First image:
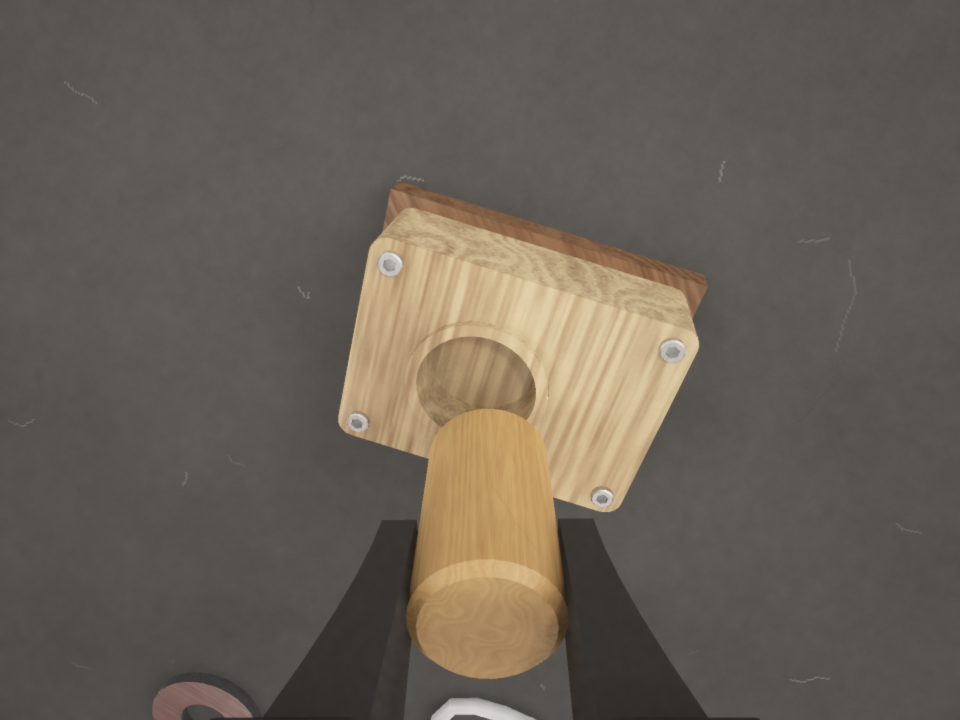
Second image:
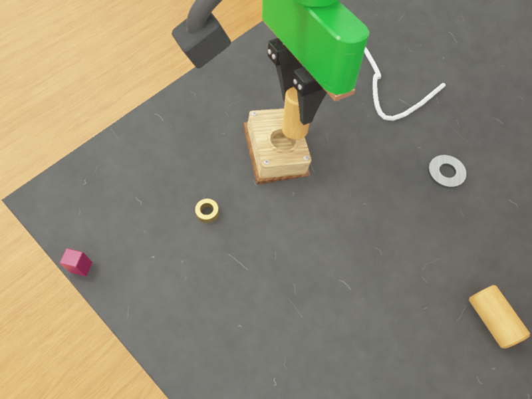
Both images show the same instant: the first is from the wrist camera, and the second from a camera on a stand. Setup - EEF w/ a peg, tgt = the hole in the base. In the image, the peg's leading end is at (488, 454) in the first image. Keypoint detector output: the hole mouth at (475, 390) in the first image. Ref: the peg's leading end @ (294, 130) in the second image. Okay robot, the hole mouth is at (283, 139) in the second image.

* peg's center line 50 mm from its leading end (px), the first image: (487, 614)
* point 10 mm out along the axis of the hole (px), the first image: (468, 413)
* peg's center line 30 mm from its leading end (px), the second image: (297, 111)
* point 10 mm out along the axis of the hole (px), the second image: (284, 133)
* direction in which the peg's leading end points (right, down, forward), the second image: [-0.04, 0.56, 0.83]
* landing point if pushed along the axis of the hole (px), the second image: (294, 132)
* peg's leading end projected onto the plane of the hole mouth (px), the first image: (490, 447)
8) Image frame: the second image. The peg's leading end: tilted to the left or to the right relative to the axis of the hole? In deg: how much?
right, 7 deg
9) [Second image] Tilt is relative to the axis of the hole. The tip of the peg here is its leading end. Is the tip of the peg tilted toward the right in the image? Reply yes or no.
yes
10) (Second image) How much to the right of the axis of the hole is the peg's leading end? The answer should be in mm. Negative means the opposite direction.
9.7
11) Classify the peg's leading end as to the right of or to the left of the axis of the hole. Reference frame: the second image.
right
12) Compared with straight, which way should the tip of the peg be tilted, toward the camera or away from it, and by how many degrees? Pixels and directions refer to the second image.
Away from the camera, 4°
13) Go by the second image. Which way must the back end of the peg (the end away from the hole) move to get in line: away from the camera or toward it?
Toward it
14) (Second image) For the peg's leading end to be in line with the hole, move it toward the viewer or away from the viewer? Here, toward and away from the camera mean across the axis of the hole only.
toward
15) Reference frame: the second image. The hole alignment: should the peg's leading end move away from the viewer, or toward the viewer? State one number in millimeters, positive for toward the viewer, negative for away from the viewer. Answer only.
13.8
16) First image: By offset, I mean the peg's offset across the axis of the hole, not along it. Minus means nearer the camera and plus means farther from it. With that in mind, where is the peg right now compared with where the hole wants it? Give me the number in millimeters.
+15.3 mm
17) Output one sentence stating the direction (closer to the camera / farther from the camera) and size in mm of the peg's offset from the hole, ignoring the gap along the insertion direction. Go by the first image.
The peg is 15.3 mm farther from the camera.
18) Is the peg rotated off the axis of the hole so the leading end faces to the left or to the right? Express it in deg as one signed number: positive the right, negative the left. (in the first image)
-7
